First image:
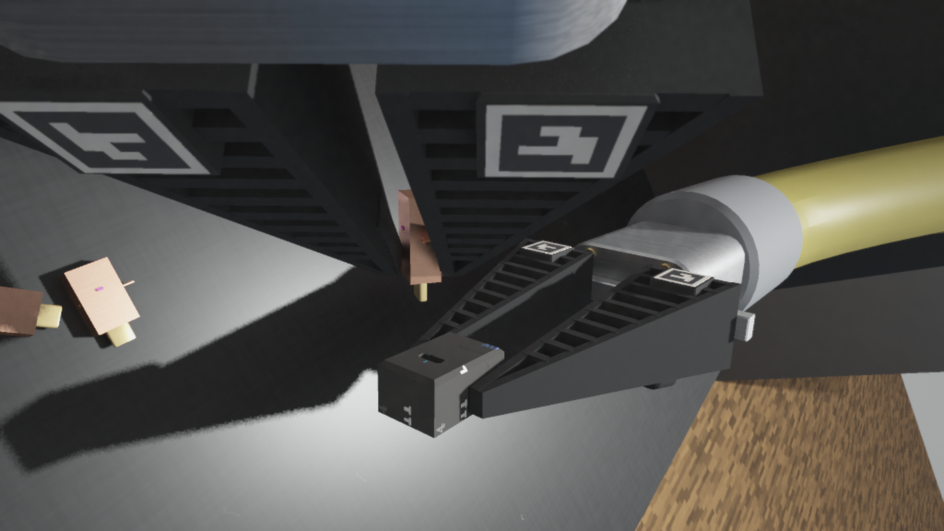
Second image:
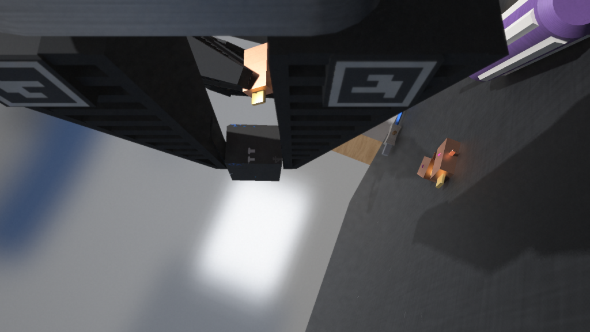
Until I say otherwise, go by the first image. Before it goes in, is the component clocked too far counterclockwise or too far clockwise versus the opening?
clockwise

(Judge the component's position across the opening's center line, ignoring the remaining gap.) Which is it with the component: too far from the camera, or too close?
Too close to the camera, 3.5 mm.

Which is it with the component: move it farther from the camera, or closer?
Move it farther from the camera, 3.5 mm.

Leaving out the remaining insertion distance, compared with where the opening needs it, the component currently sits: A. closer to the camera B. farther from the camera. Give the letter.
A

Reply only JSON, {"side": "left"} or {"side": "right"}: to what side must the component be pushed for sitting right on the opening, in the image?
{"side": "right"}

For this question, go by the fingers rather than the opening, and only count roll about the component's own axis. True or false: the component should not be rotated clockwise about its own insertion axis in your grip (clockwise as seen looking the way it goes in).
False

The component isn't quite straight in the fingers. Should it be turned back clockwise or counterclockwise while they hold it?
It should be turned back clockwise, 20.0 degrees.

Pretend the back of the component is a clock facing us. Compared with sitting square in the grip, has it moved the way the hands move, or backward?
It has moved backward, 20.0°.
